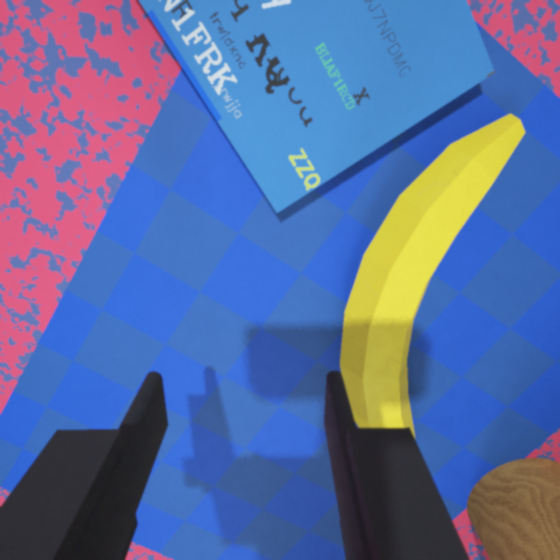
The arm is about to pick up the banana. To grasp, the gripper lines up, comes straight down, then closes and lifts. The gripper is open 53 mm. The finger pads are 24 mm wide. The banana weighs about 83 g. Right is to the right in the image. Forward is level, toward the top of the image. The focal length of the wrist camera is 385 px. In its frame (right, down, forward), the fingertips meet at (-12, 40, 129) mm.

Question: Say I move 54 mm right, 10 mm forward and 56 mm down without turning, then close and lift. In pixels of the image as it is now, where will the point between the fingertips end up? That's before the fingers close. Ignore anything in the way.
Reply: (370, 301)

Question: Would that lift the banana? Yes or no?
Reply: Yes

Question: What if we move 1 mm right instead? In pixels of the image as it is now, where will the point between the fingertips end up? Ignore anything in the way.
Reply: (248, 399)

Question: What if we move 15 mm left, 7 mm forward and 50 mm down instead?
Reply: (220, 314)

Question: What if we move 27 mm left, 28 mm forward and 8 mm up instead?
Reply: (148, 336)

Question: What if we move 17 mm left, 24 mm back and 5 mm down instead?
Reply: (201, 444)

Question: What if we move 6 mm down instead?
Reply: (246, 388)

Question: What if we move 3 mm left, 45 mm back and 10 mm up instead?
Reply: (240, 521)

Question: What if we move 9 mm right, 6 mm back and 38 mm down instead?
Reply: (273, 354)
